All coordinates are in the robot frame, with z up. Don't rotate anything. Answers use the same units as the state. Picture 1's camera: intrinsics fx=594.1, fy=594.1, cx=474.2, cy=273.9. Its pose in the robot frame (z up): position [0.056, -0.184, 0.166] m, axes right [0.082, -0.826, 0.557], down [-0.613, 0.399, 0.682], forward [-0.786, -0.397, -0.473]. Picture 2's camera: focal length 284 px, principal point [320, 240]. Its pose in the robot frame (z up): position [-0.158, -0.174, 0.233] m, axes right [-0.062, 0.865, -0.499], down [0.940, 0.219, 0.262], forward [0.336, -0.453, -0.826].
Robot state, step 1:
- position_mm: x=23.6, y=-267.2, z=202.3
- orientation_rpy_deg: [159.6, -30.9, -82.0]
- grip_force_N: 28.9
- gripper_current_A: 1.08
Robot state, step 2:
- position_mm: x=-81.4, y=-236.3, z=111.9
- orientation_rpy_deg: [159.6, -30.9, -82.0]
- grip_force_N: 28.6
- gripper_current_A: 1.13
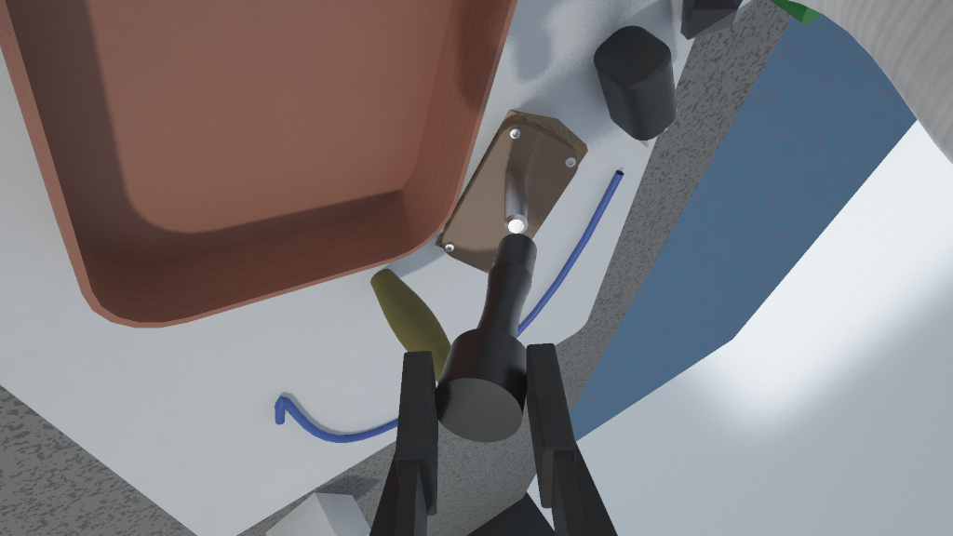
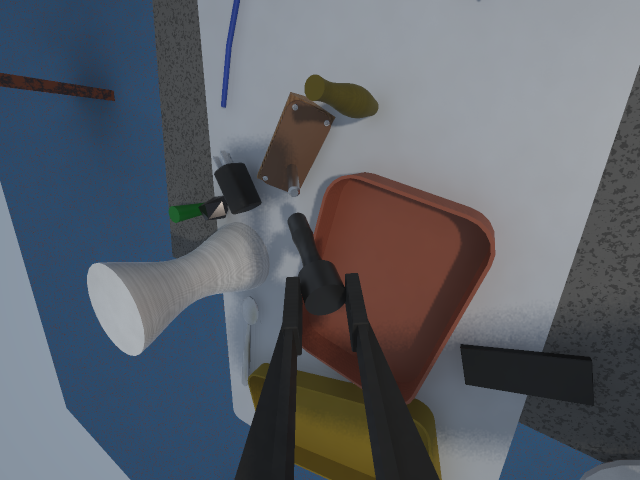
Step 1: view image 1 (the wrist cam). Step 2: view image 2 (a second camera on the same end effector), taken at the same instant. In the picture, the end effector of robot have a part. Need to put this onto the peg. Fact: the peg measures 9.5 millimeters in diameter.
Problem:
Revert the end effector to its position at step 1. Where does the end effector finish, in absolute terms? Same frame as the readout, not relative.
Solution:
x=23.6, y=-267.2, z=202.3
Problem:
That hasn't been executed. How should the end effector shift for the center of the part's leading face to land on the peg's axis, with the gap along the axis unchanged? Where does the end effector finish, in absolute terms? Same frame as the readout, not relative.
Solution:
x=-87.9, y=-235.7, z=114.0
